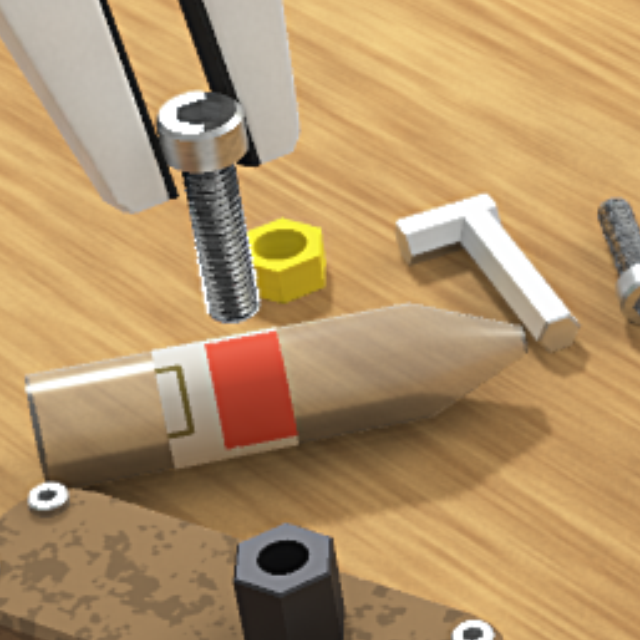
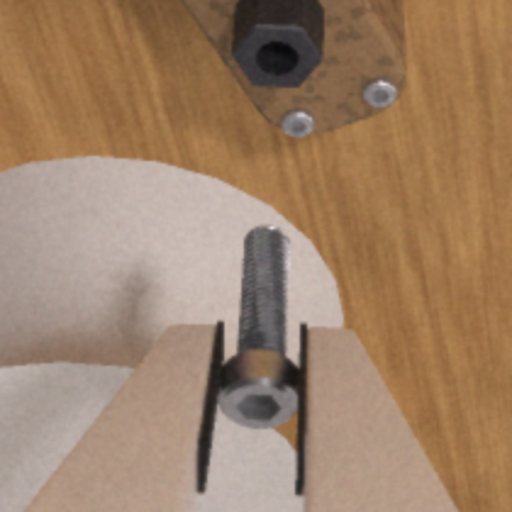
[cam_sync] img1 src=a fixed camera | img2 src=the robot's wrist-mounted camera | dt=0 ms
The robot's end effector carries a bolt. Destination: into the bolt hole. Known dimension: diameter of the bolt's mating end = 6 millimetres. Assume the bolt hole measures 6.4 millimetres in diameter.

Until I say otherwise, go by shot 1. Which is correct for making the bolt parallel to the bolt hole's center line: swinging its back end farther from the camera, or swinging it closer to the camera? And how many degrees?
0 degrees

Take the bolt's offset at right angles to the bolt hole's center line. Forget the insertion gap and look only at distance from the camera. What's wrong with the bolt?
Too far from the camera.

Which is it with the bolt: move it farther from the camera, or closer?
Move it closer to the camera, 0.7 mm.
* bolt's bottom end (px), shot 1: (234, 309)
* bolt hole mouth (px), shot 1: (283, 557)
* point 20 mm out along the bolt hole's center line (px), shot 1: (260, 432)
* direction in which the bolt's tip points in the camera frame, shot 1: [0.00, 0.78, 0.63]
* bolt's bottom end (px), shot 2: (267, 240)
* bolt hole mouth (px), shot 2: (277, 58)
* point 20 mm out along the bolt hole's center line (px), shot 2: (272, 151)
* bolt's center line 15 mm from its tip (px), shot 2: (262, 330)
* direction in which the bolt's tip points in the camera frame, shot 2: [0.01, -0.65, 0.76]
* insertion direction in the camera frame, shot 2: [0.01, -0.65, 0.76]
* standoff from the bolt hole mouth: 37.7 mm
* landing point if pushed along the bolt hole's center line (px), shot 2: (276, 54)
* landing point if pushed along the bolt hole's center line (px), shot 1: (279, 553)
